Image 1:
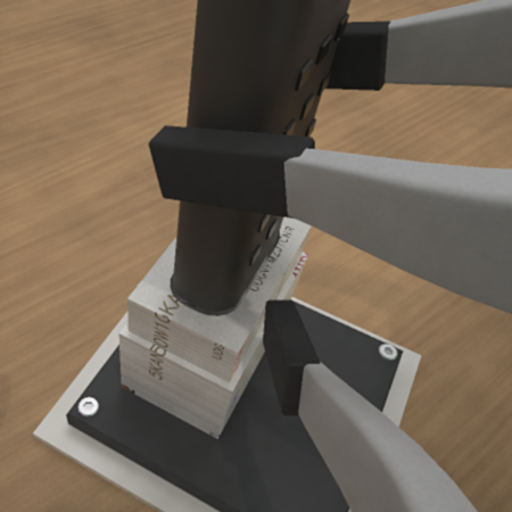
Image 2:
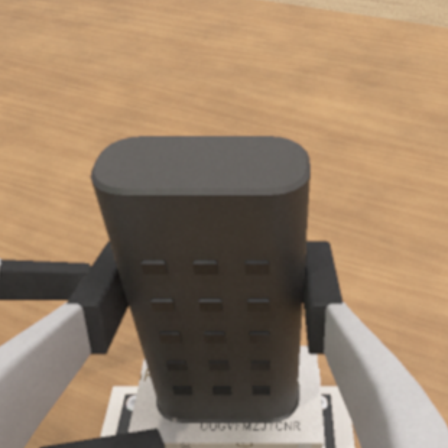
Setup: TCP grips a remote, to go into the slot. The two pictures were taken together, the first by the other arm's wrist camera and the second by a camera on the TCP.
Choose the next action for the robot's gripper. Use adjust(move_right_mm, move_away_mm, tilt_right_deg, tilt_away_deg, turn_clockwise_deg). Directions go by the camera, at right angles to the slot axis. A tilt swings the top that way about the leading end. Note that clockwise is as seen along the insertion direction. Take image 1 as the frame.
adjust(0.0, 0.0, 0, 0, 0)

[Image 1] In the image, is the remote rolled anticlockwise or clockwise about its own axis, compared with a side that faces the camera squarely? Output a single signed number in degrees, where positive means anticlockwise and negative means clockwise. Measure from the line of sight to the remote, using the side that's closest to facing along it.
-17

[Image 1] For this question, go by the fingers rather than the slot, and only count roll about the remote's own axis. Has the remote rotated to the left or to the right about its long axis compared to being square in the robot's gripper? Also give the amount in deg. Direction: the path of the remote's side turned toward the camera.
0 degrees
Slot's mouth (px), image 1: x=227, y=257
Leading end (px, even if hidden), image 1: x=227, y=256
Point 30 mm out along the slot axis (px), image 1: x=244, y=176
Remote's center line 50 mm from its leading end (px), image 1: x=259, y=103
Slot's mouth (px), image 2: x=228, y=391
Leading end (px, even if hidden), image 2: x=228, y=390
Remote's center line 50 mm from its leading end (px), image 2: x=215, y=280
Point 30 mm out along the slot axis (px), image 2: x=221, y=331
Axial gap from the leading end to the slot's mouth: 0.1 mm
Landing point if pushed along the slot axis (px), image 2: x=228, y=391
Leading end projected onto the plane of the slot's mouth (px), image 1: x=227, y=257
